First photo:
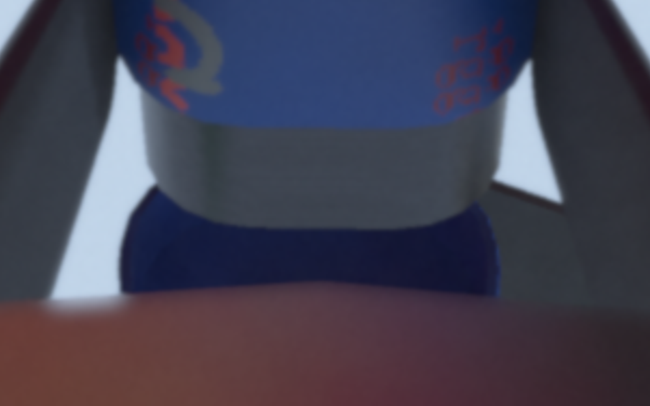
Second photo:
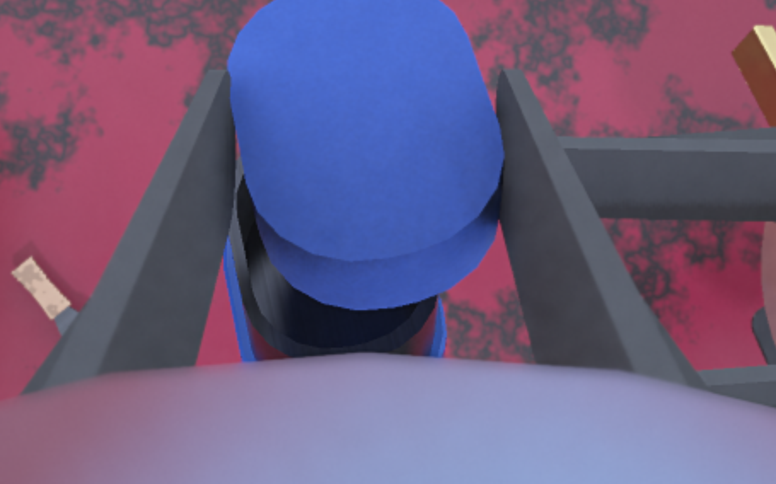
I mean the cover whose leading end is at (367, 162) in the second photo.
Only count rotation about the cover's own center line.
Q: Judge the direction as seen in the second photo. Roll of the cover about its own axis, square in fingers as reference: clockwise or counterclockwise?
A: counterclockwise
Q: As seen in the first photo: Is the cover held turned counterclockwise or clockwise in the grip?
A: clockwise
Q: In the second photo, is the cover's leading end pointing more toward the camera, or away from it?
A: away
